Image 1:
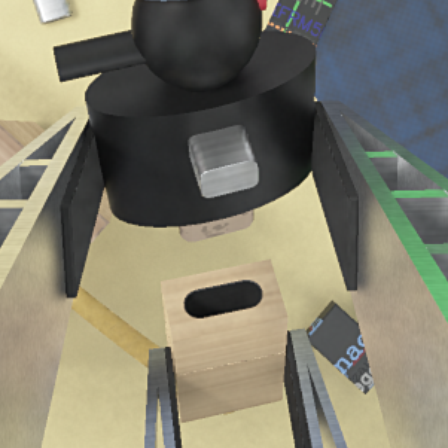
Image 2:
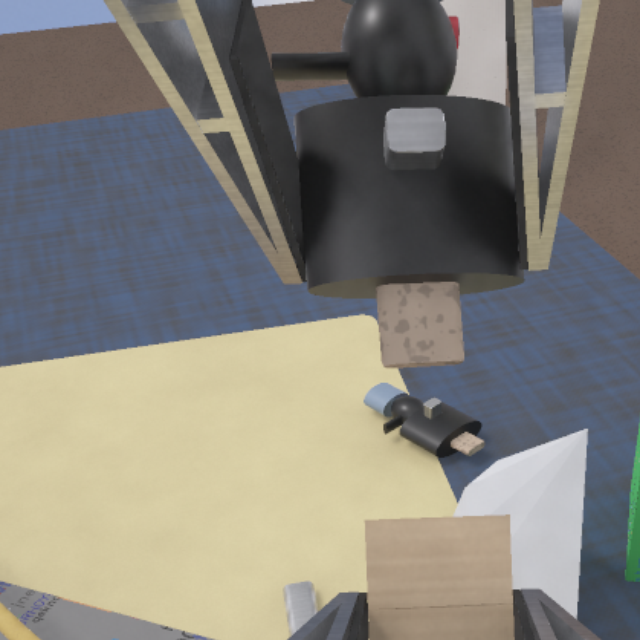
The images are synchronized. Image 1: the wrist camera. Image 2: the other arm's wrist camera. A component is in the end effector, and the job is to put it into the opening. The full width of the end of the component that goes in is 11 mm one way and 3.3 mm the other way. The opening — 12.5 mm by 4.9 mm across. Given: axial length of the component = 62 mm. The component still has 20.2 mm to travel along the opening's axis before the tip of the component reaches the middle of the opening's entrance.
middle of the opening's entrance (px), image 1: (223, 298)
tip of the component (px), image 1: (216, 226)
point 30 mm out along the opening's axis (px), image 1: (220, 184)
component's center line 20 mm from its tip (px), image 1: (208, 138)
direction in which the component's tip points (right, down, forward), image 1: [0.05, 0.71, 0.70]
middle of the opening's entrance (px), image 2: (434, 518)
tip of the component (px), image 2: (423, 364)
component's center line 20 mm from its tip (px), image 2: (411, 211)
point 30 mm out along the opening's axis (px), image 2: (425, 289)
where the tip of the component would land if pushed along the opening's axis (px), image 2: (429, 518)
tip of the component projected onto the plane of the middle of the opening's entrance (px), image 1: (219, 299)
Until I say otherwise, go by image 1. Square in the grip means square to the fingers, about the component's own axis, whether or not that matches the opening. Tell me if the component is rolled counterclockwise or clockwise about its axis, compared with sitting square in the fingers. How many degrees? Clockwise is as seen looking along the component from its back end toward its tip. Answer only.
13° counterclockwise
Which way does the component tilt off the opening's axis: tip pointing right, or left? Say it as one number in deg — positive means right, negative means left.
+2
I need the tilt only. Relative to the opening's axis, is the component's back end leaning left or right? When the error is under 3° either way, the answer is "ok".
ok
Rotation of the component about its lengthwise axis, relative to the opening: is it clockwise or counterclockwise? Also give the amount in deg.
2° counterclockwise
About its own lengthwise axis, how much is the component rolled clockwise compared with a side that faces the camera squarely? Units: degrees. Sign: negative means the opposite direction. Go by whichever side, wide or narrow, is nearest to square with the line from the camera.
-10
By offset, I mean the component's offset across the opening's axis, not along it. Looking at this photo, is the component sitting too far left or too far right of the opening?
It's sitting too far left.
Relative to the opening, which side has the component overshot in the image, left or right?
Left
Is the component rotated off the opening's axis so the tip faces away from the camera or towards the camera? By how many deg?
0°
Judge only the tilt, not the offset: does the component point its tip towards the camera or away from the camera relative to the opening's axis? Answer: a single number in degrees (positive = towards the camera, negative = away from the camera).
0
